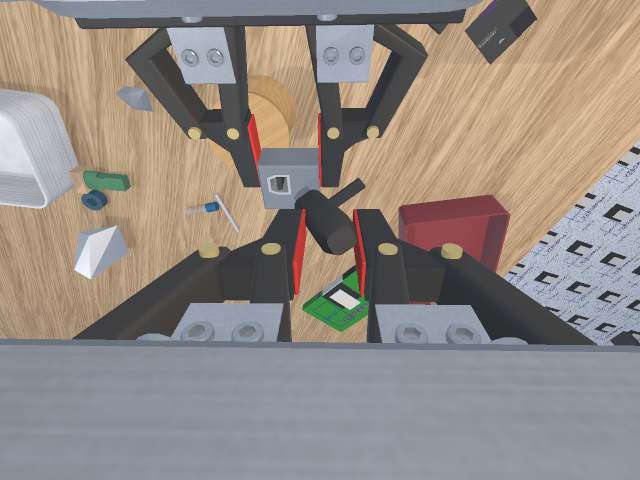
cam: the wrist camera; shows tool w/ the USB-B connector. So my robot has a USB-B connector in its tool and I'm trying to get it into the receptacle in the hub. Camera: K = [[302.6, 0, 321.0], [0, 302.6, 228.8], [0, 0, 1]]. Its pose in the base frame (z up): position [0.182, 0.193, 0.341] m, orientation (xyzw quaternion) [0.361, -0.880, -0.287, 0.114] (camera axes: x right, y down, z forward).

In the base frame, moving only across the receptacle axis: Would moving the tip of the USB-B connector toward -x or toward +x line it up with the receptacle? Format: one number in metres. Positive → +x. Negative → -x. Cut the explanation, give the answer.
0.009

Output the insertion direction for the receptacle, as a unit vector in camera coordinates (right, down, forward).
[0.02, -0.69, 0.72]

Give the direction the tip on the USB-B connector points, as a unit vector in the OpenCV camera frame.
[-0.26, -0.33, 0.91]

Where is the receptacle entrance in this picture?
(279, 184)

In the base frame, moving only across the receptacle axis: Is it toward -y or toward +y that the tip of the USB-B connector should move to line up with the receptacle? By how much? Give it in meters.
0.007 m +y

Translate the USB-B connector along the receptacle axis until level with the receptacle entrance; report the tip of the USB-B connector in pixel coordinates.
(305, 187)

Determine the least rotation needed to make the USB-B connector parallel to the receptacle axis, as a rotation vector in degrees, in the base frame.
[-28, -4, -2]

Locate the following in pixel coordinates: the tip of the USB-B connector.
(304, 198)

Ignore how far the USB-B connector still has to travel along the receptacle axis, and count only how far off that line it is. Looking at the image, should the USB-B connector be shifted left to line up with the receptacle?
Yes

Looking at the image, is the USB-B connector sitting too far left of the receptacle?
No

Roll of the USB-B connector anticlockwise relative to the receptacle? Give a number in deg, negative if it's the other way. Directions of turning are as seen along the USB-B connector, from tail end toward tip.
28

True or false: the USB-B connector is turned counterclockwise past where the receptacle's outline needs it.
True

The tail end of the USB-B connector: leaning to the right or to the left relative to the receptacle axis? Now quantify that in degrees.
12 deg right

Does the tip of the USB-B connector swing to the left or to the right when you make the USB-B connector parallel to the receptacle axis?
right

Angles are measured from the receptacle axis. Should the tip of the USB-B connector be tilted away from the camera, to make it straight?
No

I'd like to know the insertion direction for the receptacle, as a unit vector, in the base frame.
[0.08, -0.10, -0.99]

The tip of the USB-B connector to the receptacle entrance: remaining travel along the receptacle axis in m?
0.008 m

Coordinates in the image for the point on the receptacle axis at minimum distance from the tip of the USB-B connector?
(276, 195)

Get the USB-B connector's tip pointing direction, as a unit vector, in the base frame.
[0.01, 0.38, -0.93]
